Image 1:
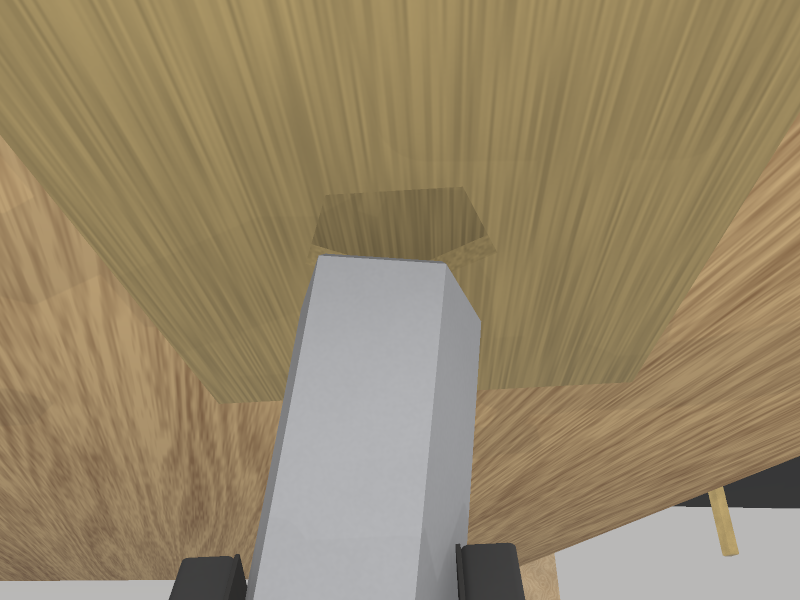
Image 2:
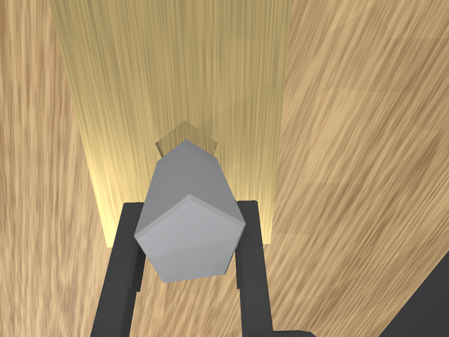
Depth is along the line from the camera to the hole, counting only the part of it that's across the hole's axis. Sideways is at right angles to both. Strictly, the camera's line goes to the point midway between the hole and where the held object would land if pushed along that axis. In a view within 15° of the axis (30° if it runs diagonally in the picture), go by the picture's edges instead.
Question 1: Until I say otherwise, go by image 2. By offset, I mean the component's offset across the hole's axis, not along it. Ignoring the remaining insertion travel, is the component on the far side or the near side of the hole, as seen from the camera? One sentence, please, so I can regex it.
It is on the far side.
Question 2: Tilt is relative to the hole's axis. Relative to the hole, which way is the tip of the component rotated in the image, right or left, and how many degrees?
Left, 7.7 degrees
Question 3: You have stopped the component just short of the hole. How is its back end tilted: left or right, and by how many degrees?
Right, 7.7°
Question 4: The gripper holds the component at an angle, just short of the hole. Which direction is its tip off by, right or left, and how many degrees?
Left, 7.7 degrees
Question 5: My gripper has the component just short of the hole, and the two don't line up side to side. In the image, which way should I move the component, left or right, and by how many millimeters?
Left, 4.0 mm
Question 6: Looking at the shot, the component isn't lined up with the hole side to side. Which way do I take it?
Left
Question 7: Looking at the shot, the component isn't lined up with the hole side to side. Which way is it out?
Right
